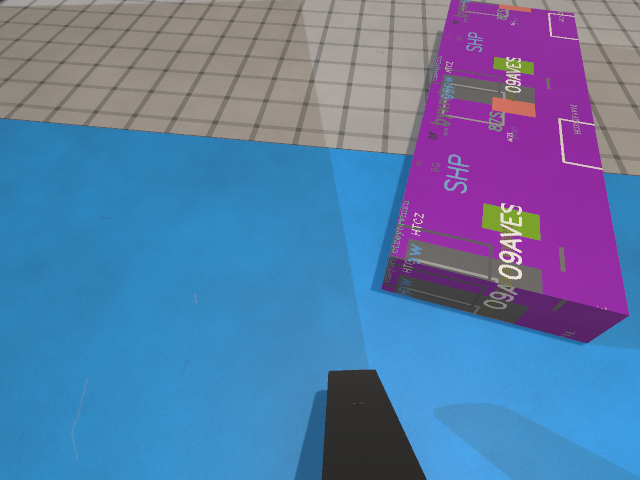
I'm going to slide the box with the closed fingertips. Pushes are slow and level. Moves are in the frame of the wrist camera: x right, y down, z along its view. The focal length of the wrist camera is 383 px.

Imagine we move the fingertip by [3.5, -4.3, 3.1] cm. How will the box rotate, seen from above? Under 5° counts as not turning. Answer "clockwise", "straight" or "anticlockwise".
straight

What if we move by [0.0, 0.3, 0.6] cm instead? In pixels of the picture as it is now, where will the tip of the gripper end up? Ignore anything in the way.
[349, 378]

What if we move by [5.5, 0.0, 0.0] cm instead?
[538, 375]
